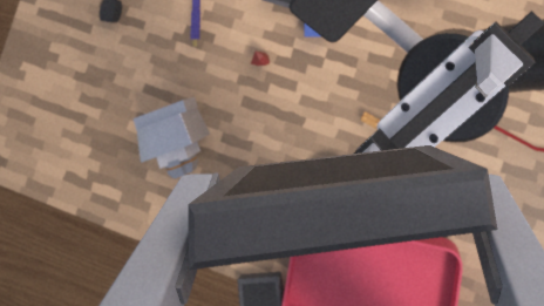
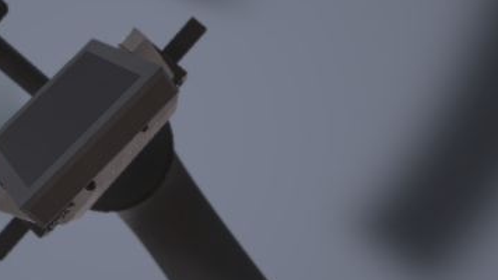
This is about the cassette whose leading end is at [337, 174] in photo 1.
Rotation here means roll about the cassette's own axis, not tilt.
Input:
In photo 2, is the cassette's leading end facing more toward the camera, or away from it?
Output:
Toward
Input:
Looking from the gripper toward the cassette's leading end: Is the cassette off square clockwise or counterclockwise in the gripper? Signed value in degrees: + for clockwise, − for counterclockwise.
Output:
-6
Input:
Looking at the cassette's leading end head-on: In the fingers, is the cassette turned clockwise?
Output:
Yes
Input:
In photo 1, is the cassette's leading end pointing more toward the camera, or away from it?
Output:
Away
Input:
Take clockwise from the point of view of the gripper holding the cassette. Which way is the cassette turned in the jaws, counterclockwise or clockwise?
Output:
Counterclockwise
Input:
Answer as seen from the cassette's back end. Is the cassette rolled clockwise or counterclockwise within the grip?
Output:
Counterclockwise
